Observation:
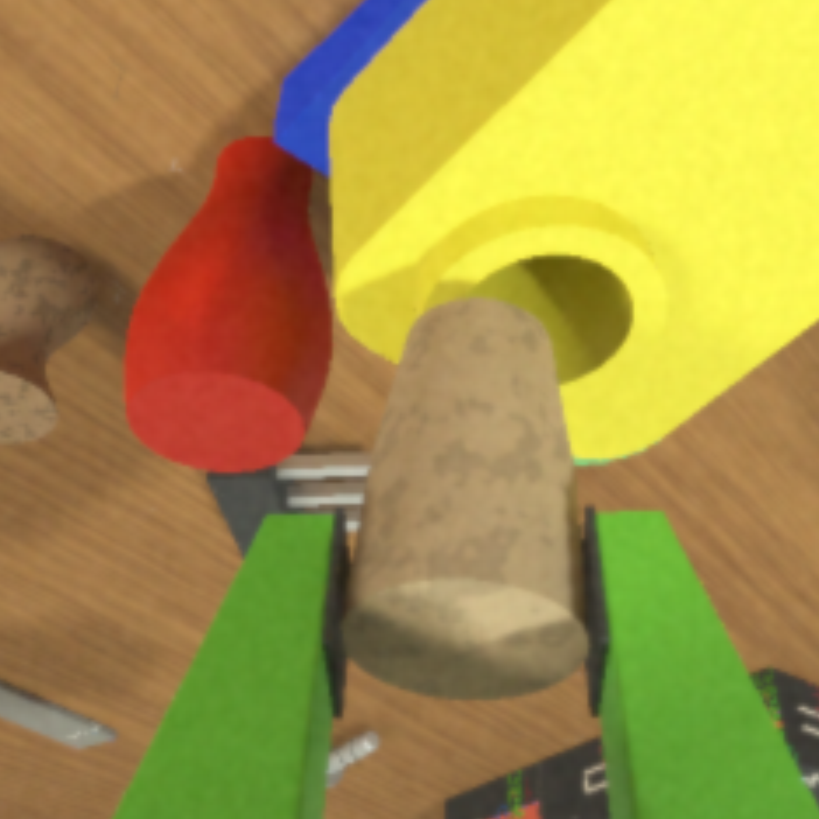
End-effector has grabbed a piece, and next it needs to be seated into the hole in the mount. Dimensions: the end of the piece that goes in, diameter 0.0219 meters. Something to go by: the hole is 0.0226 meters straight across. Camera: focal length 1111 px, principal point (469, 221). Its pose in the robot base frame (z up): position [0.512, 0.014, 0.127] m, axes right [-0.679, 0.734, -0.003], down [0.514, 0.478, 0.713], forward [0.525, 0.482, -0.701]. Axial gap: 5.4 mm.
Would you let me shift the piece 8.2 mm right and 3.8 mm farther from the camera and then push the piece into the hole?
Not yet. Swing the piece's rear end 10 deg right and 3 deg closer to the camera, pivoting on its tip. Then make that move, and slide it straight in.

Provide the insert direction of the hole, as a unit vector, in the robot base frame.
[0.18, 0.00, -0.98]

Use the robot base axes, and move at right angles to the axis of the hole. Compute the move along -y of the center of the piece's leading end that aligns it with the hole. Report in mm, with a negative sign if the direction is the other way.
-8.0

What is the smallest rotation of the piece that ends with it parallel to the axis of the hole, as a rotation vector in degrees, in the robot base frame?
[-4, -10, -1]

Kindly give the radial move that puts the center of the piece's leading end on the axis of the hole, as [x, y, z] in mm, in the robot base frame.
[-4.1, 8.0, -0.8]

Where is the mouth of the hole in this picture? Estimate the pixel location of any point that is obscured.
(543, 324)

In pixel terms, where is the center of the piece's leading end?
(478, 348)

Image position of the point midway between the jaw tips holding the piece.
(465, 546)

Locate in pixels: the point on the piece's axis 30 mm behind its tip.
(466, 582)

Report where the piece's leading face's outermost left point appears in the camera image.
(408, 353)

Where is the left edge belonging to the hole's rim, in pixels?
(454, 344)

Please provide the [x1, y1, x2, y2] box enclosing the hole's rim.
[453, 253, 633, 389]

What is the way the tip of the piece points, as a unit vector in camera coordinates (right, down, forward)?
[0.04, -0.67, 0.74]

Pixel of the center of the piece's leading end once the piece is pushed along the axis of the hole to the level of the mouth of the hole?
(473, 316)

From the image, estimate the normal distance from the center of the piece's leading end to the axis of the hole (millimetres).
9.1 mm
